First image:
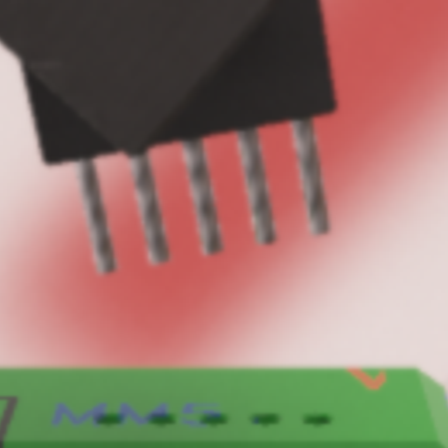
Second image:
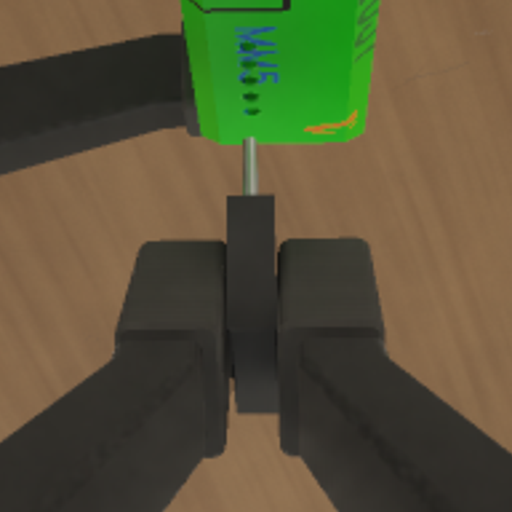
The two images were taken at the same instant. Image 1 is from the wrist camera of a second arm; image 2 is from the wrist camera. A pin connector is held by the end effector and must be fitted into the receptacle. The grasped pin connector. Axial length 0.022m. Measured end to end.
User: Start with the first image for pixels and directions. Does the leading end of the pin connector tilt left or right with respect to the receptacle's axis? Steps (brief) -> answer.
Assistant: Leading end at (213, 251)
10 mm back along its center line: (183, 96)
If it were straight, that would be at (212, 93)
The difference has a component of 29.0 px left
At about 16.1 px/mm, that's 29.0 / 16.1 = 1.8 mm
Its rear end leans asin(1.8 / 10) = 10° that way, so its leading end points right
Final answer: right
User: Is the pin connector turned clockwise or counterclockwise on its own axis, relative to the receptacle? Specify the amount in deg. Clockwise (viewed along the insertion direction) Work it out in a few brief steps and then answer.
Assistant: Across its leading end, its midline runs from (98, 272) to (330, 230)
Matched to the receptacle, that would run from (98, 272) to (330, 230)
So it's rolled about 0°
Final answer: 0 degrees
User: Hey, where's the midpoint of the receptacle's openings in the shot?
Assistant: (213, 418)
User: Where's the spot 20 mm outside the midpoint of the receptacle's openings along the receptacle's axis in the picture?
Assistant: (211, 118)
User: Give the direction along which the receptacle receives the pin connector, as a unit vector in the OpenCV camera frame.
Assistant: [0.00, 0.91, 0.42]
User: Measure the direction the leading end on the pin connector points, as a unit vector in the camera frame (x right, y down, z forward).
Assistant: [0.18, 0.90, 0.40]
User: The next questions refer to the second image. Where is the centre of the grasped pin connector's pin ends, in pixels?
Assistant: (251, 182)
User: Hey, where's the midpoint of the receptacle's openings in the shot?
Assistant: (249, 82)
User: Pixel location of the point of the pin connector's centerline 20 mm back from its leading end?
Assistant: (255, 356)
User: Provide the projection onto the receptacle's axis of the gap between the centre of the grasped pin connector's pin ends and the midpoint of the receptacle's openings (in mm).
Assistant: 11.5 mm
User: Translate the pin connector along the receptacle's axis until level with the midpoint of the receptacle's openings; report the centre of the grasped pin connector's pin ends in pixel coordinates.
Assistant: (251, 82)
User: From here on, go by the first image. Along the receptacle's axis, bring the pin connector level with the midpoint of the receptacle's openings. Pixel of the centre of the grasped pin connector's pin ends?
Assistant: (215, 417)
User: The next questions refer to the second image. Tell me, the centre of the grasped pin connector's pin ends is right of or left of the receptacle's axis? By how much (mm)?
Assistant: right, 0.2 mm
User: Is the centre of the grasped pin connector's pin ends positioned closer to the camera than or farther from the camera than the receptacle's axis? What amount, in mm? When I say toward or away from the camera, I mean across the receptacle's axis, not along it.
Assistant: farther, 0.1 mm
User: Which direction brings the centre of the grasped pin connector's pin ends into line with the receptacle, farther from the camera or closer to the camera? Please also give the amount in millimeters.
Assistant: closer, 0.1 mm
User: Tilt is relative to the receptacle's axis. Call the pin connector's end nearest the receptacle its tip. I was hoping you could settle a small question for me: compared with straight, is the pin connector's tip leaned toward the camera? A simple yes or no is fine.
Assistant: No
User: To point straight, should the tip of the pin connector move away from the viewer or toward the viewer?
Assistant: toward
